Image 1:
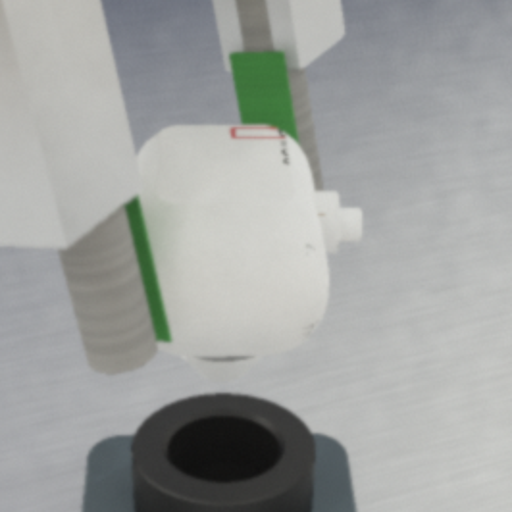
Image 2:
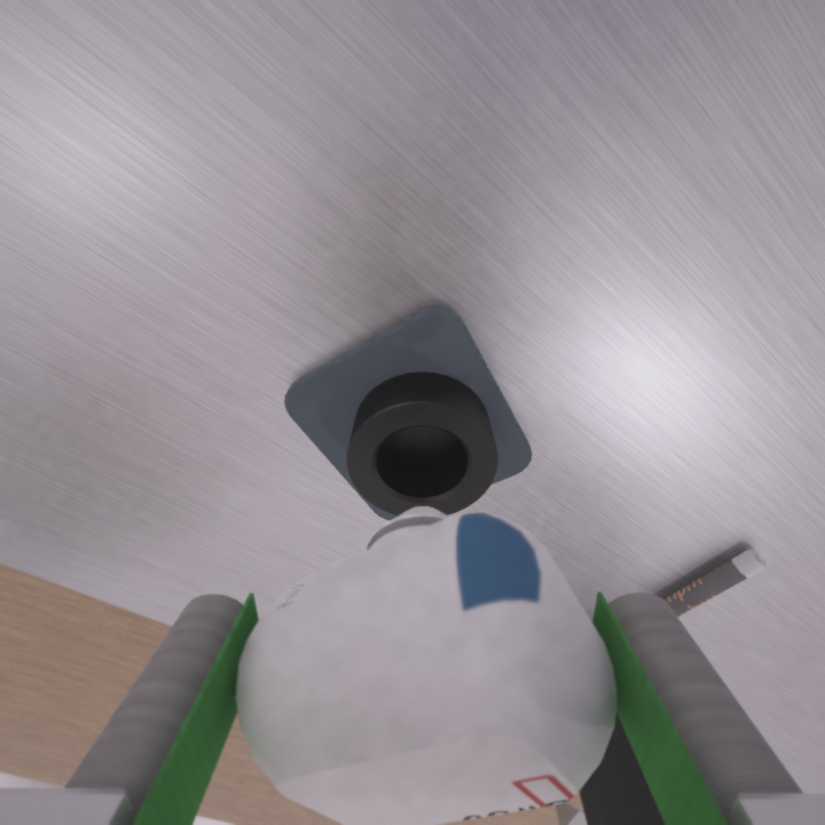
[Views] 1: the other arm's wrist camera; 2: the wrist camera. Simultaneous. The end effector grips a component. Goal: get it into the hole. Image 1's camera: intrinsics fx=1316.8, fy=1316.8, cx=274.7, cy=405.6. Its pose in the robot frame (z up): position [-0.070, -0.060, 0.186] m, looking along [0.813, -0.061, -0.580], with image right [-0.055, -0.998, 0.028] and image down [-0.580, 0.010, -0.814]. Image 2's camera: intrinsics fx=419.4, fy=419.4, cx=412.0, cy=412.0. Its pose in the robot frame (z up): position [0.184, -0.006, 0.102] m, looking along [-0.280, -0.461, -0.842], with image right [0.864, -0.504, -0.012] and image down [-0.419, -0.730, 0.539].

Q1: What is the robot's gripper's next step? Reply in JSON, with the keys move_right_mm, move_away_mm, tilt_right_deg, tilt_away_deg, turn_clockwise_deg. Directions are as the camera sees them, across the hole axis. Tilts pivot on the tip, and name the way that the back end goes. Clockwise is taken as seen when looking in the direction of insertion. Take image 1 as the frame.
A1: {"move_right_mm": 0.4, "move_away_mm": -0.2, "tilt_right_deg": 0, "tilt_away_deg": 0, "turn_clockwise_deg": 0}
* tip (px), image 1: [222, 368]
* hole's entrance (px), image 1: [223, 444]
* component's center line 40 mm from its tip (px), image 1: [223, 187]
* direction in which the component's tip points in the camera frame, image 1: [-0.03, 0.82, 0.58]
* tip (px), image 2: [422, 521]
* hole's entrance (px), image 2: [422, 466]
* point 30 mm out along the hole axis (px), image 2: [423, 566]
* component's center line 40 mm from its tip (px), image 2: [426, 744]
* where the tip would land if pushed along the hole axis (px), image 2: [422, 465]
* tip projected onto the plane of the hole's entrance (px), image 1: [222, 443]
